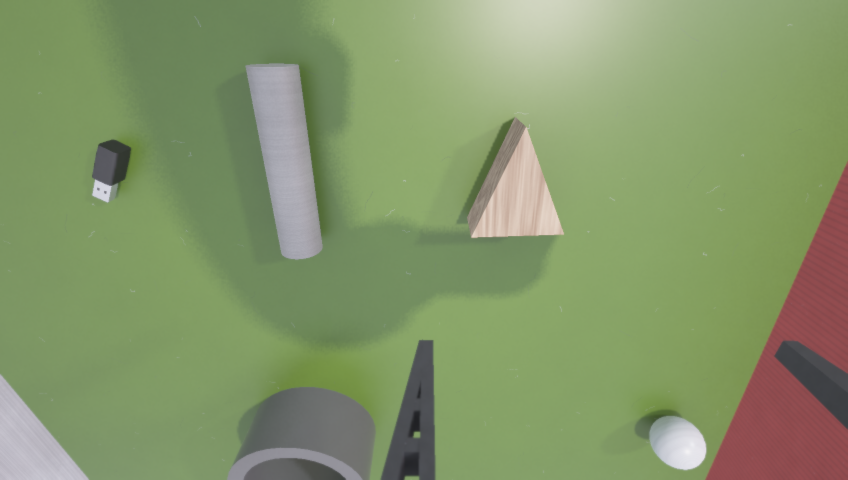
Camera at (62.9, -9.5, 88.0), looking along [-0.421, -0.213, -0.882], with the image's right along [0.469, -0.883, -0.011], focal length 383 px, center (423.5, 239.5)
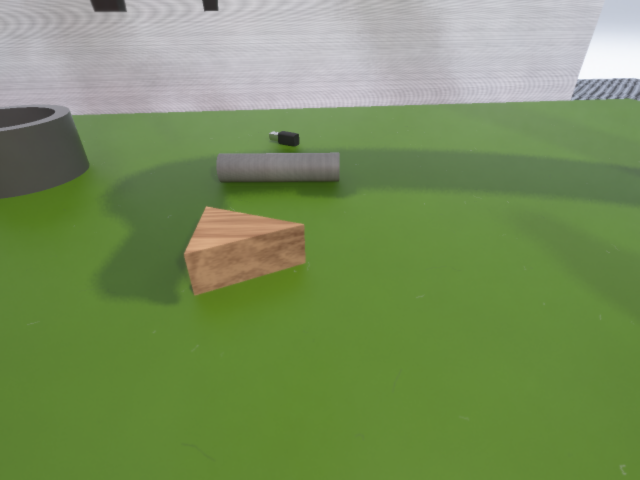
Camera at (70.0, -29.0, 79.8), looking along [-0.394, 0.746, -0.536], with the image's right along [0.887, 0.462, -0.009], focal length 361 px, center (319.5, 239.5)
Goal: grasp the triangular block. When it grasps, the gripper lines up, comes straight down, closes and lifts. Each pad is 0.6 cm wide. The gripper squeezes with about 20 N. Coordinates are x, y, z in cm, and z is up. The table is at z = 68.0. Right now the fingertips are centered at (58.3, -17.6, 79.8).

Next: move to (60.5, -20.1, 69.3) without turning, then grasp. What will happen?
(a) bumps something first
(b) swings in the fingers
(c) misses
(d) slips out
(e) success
a

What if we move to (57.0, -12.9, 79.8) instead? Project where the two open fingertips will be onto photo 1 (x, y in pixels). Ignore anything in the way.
(258, 316) and (617, 317)

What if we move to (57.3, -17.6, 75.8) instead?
(420, 289) and (673, 289)

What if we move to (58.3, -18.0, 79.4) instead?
(442, 342) and (774, 342)

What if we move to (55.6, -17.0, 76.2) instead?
(384, 320) and (634, 321)
